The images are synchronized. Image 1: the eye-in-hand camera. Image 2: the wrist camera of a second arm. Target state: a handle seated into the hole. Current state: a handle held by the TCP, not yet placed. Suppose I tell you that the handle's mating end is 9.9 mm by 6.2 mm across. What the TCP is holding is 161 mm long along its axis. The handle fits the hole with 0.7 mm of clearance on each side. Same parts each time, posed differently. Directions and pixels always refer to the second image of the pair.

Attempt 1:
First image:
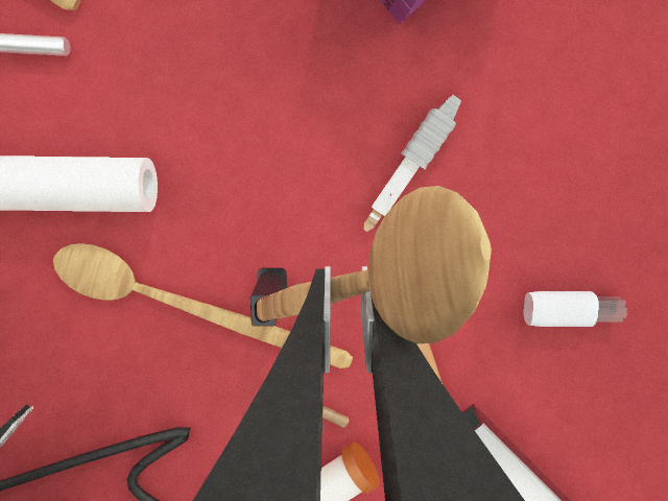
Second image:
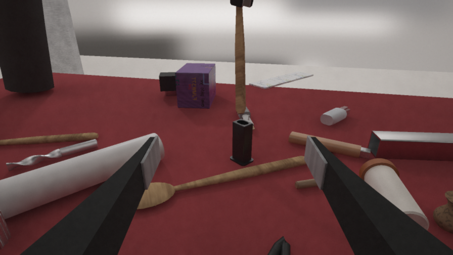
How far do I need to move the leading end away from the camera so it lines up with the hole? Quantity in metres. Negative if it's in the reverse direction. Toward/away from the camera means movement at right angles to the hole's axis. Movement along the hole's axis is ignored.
-0.003
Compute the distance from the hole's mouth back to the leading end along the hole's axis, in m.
0.007 m

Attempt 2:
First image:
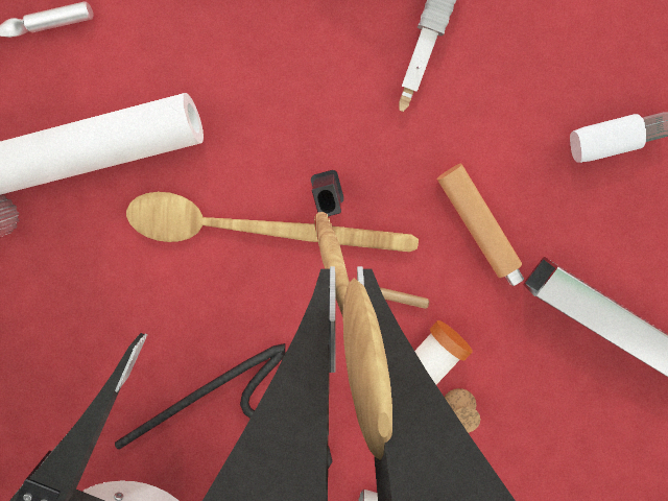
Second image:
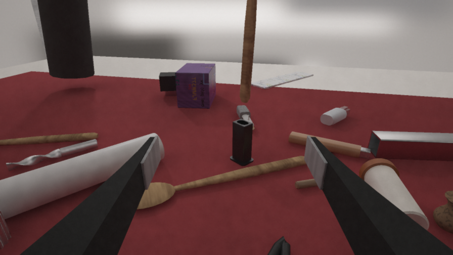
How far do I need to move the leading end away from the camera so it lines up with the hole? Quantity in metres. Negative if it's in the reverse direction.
0.005
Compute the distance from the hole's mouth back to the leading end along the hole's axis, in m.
0.020 m

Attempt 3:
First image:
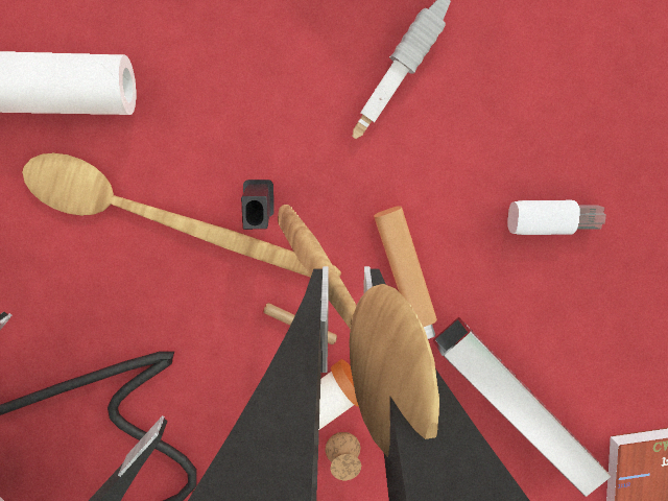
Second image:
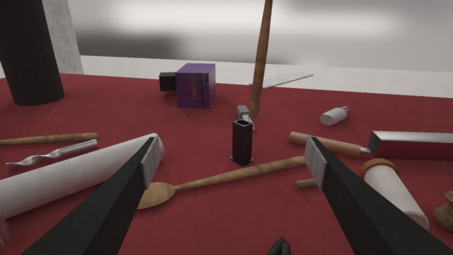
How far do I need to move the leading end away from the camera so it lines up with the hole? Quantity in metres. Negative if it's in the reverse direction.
-0.009
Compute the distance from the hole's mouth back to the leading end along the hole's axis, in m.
0.002 m

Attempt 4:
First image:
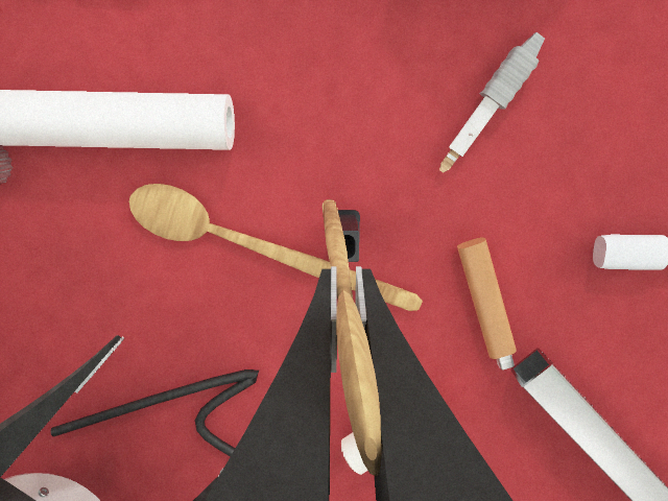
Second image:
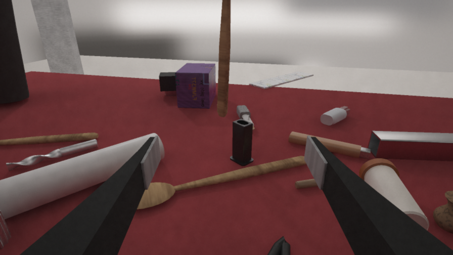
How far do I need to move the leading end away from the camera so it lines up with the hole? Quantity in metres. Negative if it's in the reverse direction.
-0.008
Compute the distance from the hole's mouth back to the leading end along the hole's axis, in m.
0.003 m
